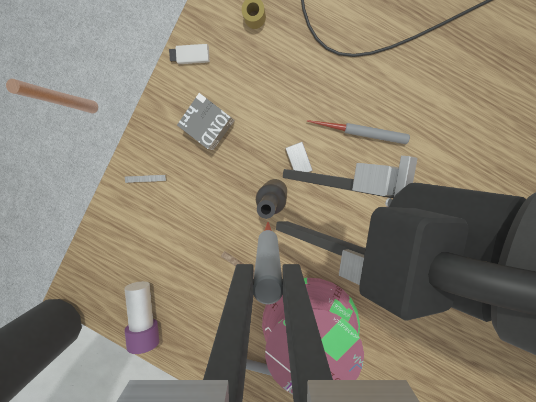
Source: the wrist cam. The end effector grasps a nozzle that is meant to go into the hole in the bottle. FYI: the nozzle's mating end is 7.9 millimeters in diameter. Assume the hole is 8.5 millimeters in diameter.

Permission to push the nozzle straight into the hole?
Not yet. Swing the nozzle's back end 4 degrees left, pivoting on its tip. Move the nozzle 2.6 mm left and 8.7 mm up in the image. Then push it straight in.
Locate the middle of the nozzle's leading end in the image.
(268, 222)
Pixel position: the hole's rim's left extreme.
(260, 209)
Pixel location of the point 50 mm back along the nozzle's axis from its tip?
(268, 240)
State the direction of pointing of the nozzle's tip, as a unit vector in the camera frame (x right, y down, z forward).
[0.00, -0.15, 0.99]
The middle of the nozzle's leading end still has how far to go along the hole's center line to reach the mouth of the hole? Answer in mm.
Unclear when looking along the axis: about 1 to 28 mm. A side view would settle it.
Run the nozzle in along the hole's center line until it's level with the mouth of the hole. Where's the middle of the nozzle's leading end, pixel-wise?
(269, 219)
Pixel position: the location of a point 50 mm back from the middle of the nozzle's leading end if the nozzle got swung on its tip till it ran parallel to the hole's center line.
(262, 239)
